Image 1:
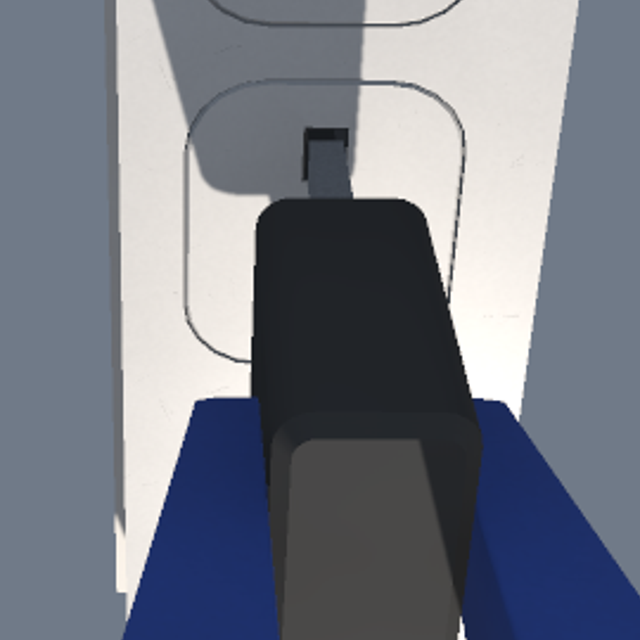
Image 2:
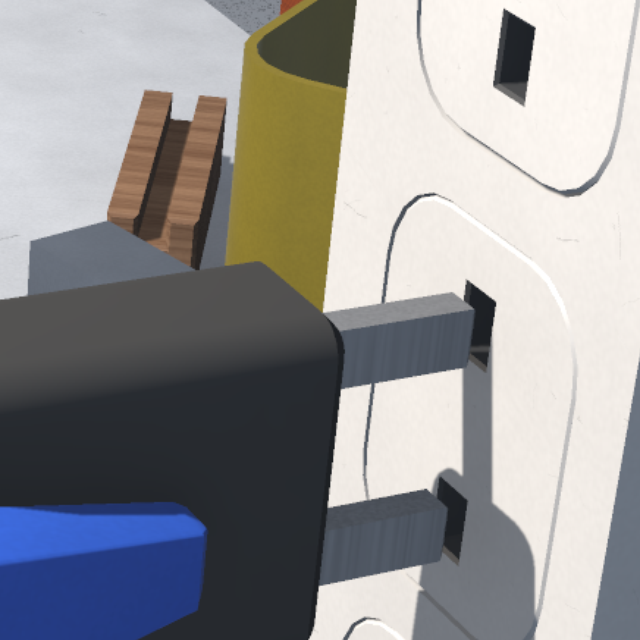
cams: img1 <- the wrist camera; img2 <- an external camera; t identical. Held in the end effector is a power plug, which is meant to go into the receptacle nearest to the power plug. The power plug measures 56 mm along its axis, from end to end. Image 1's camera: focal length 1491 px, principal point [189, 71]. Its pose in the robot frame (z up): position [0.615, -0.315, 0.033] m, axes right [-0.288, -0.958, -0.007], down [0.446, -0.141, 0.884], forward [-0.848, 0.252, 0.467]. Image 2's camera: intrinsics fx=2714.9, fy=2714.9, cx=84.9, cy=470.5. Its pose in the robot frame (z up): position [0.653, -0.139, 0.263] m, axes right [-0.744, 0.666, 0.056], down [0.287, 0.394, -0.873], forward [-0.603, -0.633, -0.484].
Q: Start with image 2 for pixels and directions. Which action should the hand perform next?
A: It's lined up and straight, so push it straight in.
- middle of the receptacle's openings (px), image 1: [320, 230]
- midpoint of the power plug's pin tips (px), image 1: [320, 236]
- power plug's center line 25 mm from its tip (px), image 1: [338, 365]
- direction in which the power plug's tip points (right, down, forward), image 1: [0.00, -0.47, 0.89]
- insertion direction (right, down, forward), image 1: [0.00, -0.47, 0.88]
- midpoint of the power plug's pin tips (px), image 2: [450, 428]
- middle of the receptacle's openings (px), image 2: [462, 425]
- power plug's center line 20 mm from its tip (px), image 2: [273, 461]
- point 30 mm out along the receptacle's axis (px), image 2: [194, 474]
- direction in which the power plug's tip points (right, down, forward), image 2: [0.91, -0.16, 0.39]
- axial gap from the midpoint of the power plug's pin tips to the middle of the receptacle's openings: 1.5 mm
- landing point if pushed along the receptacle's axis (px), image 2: [463, 426]
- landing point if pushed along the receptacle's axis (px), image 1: [319, 230]
